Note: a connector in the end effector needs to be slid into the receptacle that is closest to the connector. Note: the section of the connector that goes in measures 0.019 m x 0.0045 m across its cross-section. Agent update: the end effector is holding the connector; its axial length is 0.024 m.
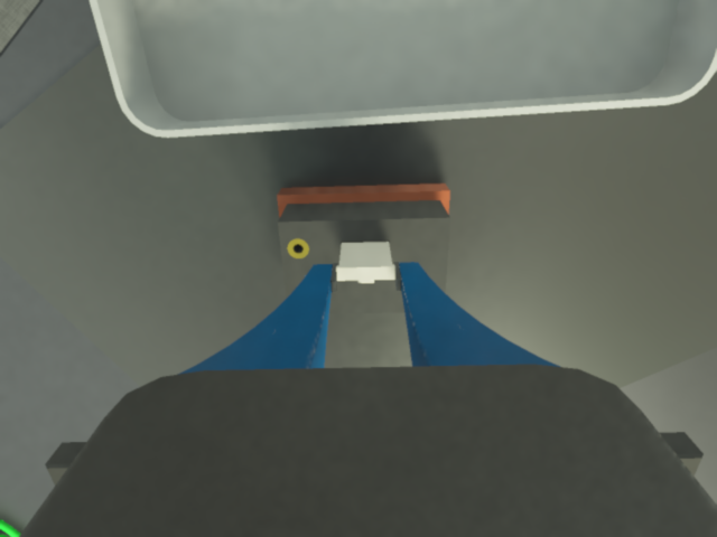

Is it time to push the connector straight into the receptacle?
Yes. It's lined up and straight, so guide it straight in.

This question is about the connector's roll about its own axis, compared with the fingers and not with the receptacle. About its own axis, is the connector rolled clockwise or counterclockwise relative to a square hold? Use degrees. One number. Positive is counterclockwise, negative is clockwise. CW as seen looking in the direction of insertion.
0
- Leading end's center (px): [365, 247]
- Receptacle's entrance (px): [365, 247]
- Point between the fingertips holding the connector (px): [365, 267]
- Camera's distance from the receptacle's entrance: 17.7 cm
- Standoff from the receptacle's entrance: 0.1 mm
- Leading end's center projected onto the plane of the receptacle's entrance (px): [365, 247]
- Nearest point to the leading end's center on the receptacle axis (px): [365, 247]
